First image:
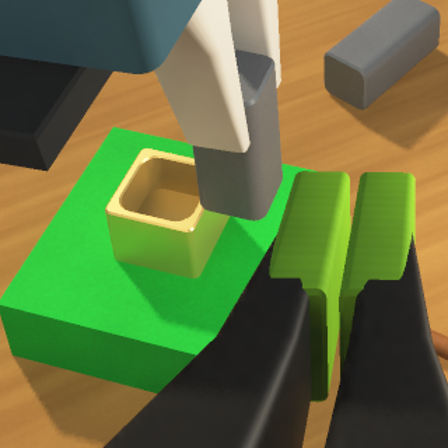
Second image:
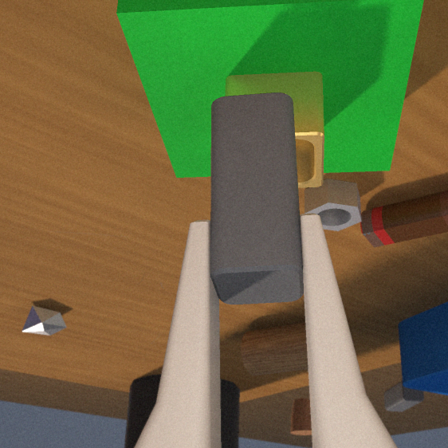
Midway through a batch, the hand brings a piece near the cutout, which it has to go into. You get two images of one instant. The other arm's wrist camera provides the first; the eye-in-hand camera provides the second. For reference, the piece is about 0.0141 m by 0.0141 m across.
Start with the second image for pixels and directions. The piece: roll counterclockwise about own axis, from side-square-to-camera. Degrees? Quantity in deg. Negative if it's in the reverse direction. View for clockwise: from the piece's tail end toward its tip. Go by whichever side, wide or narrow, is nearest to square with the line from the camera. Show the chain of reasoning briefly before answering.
Across its tip, its midline runs from [218, 120] to [290, 115]
Square to the camera, that would run from [217, 119] to [290, 117]
So it's rolled about 4° counterclockwise
=> 4

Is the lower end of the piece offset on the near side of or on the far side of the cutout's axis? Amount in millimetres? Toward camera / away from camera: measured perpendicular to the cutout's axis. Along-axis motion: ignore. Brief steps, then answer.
The second image: tip at [254, 118], cutout at [275, 164]
The first image: tip at [242, 191], cutout at [166, 187]
Let g be the gap along the axis, d the offset away from the second image's camera, and s the offset to the right in the second image
s ≈ -4.2 mm
In the second image it looks -8.1 mm out along the axis: 0.83 g + 0.55 d + 0.01 s = -8.1
In the first image it looks 14.8 mm across the axis (right is positive): -0.83 d - 0.56 s = 14.8
Solving: g = 0.2 mm, d = -15.0 mm
=> 15.0 mm to the near side

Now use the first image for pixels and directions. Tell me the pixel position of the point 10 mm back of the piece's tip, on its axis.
[238, 158]

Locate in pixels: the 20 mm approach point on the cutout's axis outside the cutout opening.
[156, 115]

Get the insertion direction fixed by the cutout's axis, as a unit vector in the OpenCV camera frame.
[-0.01, 0.77, 0.63]

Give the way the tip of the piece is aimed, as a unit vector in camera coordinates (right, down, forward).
[-0.01, 0.75, 0.66]

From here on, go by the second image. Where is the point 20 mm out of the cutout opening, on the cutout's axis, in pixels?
[275, 254]

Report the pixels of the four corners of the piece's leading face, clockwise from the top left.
[212, 96], [289, 91], [291, 137], [222, 142]

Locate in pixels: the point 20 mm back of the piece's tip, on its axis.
[256, 216]

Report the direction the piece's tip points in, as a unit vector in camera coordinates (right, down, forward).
[-0.02, -0.92, 0.40]

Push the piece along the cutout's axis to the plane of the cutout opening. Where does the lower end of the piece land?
[254, 116]

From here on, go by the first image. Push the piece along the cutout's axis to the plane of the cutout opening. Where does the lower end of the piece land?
[242, 192]
